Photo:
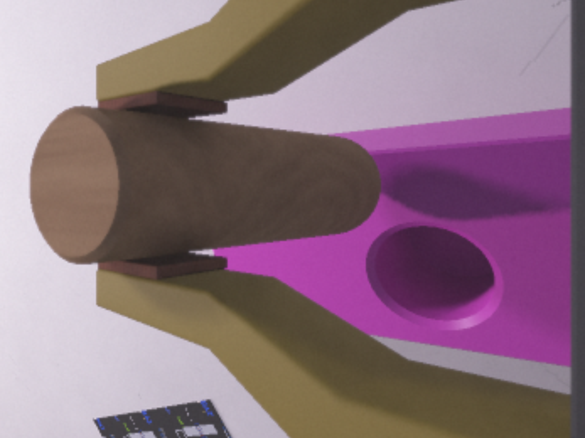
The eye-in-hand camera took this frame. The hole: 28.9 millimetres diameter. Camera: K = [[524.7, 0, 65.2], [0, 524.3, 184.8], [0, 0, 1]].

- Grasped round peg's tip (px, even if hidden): [329, 185]
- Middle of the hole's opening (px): [428, 276]
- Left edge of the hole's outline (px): [374, 257]
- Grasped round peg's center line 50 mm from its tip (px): [222, 185]
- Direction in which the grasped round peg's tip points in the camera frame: [0.79, 0.00, 0.61]
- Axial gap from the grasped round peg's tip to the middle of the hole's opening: 13.4 mm
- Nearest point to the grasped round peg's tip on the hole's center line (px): [415, 295]
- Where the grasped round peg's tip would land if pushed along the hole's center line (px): [347, 172]
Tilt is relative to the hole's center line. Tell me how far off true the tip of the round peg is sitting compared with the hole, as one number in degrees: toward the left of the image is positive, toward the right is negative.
-8°
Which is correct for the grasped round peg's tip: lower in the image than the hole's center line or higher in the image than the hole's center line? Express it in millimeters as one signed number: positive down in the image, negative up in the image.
-23.9
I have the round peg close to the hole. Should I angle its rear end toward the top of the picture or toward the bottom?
Bottom
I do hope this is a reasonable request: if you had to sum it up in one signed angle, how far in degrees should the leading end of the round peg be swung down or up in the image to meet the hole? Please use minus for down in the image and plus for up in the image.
+14°
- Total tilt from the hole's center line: 17°
